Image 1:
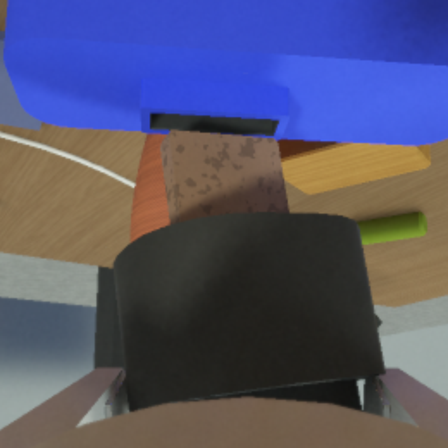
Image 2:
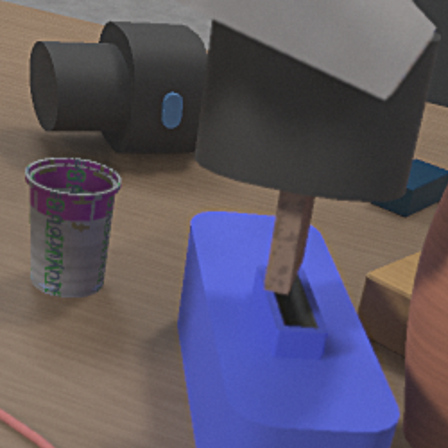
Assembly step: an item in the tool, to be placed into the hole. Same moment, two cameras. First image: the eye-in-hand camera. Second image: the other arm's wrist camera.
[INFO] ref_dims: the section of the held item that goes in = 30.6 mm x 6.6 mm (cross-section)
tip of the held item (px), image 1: (219, 139)
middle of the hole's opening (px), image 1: (214, 124)
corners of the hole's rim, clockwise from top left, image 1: (151, 113), (278, 120), (272, 135), (151, 128)
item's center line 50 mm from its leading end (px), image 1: (247, 331)
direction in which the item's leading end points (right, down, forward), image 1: [-0.14, -0.97, 0.19]
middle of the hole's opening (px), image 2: (291, 297)
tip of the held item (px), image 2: (283, 276)
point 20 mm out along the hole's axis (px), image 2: (304, 229)
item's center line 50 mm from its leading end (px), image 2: (317, 84)
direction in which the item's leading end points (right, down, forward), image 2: [-0.13, 0.87, 0.47]
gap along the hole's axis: 5 mm
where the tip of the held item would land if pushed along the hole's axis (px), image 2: (280, 294)
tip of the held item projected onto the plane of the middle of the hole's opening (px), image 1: (219, 119)
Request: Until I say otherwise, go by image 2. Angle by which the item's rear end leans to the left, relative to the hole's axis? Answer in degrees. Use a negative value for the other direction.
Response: 1
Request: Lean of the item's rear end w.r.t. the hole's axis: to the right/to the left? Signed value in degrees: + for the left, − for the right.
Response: 1
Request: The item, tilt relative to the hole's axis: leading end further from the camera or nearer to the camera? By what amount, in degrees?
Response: nearer, 8 deg
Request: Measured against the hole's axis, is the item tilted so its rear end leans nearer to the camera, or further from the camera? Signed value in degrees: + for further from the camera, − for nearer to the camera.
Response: 8
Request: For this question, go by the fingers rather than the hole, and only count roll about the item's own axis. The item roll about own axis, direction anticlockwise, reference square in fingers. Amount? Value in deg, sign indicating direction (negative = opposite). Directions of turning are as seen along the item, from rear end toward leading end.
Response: -27
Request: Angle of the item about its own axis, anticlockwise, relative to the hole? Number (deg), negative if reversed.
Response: -19
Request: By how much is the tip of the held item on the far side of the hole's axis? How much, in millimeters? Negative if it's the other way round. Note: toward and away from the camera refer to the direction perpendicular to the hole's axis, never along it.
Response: 0
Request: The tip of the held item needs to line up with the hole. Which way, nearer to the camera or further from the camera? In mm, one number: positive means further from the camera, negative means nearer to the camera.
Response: 0
